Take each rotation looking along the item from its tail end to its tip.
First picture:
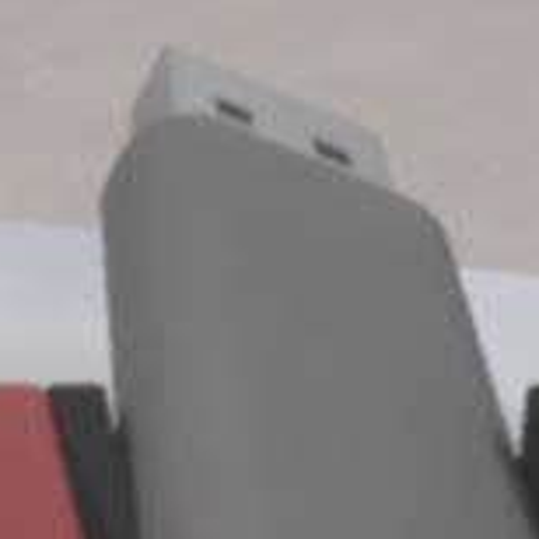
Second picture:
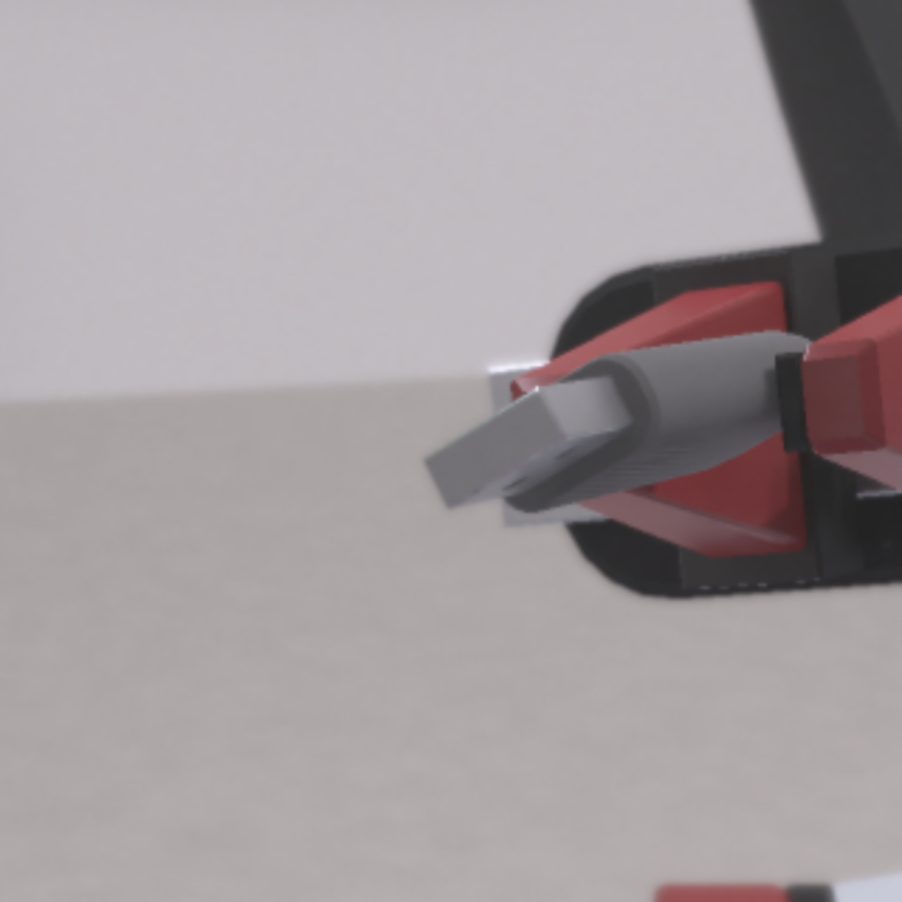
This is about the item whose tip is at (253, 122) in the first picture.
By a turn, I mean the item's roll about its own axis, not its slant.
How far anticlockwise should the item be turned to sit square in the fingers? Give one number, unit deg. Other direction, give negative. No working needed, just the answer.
23

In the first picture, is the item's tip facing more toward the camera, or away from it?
Away

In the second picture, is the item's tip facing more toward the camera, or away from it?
Toward
